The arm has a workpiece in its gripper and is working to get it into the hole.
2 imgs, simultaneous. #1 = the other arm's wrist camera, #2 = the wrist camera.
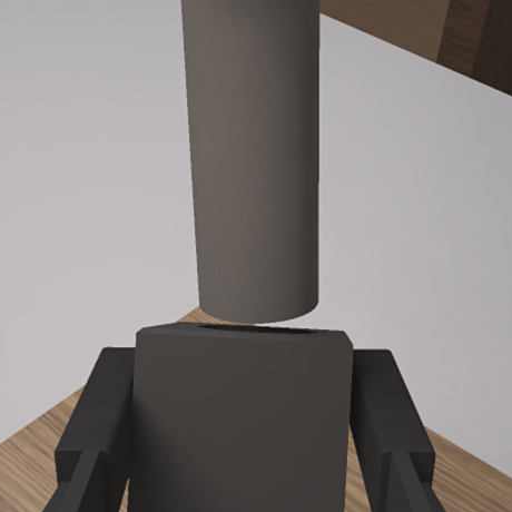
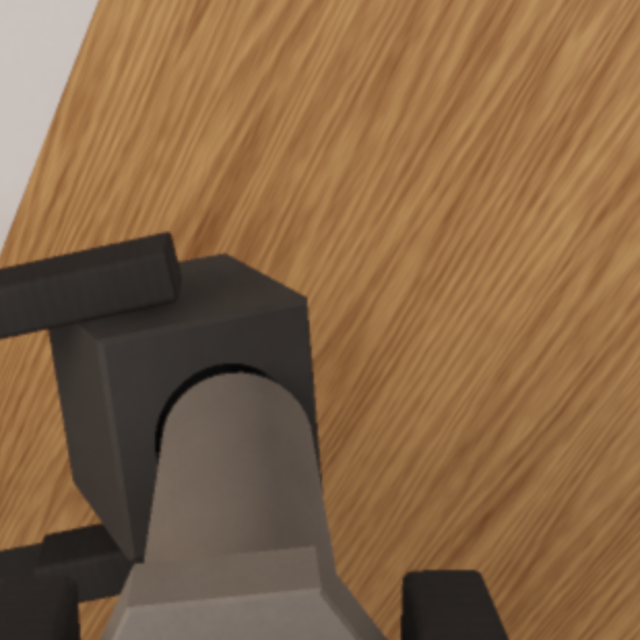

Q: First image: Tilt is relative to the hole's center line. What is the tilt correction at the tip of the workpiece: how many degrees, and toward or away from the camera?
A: 20° toward the camera
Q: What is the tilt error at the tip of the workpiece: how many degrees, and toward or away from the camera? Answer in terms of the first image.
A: 20° away from the camera
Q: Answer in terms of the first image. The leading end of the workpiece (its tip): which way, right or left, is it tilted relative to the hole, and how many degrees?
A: Right, 4°
